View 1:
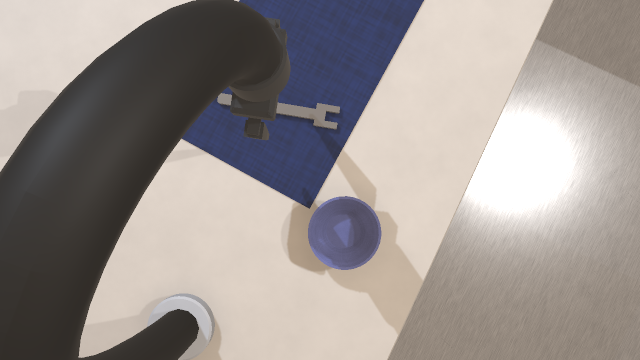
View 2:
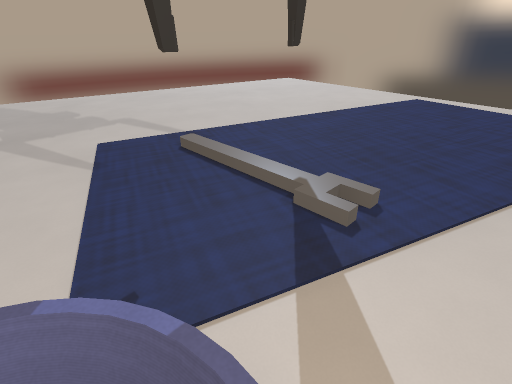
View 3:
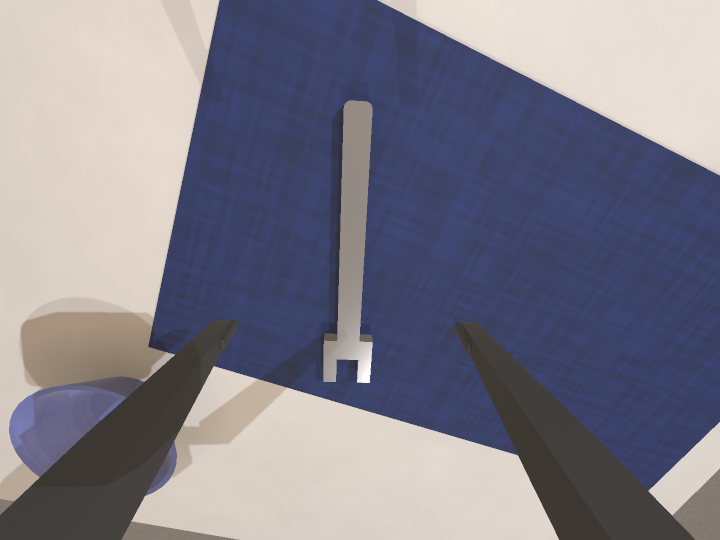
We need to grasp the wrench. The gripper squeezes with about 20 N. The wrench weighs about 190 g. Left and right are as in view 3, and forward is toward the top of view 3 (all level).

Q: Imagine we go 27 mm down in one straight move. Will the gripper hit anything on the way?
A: No.
